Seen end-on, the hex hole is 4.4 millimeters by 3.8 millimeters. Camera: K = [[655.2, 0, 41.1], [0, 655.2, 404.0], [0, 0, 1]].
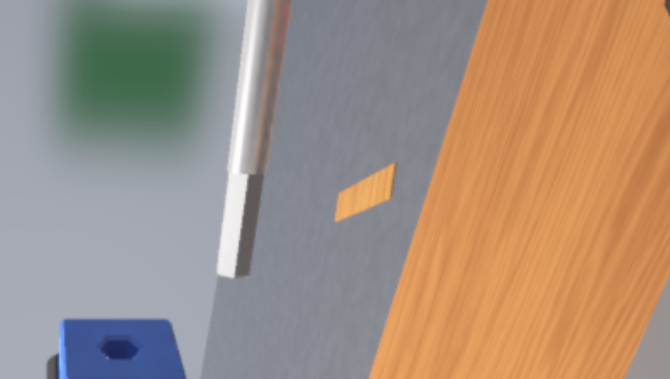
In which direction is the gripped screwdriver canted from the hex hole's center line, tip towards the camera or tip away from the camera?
towards
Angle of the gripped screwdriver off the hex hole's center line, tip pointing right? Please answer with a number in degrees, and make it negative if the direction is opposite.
3
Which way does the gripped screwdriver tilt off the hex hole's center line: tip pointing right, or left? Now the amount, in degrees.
right, 3°
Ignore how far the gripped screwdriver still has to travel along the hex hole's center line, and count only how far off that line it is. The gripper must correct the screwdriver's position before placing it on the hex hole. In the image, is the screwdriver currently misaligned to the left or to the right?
To the right
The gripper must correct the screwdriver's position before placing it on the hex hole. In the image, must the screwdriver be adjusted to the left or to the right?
To the left
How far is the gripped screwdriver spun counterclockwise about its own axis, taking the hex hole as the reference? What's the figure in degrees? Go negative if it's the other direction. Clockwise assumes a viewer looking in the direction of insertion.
19
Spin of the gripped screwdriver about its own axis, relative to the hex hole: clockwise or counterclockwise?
counterclockwise
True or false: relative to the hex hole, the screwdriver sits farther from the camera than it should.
True
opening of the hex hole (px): (120, 346)
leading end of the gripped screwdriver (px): (232, 274)
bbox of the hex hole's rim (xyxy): [101, 336, 139, 357]
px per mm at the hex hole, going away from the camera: 5.3
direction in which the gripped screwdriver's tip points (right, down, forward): [0.01, 0.88, 0.47]
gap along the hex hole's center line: 8.2 mm
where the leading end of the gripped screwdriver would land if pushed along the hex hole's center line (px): (218, 341)
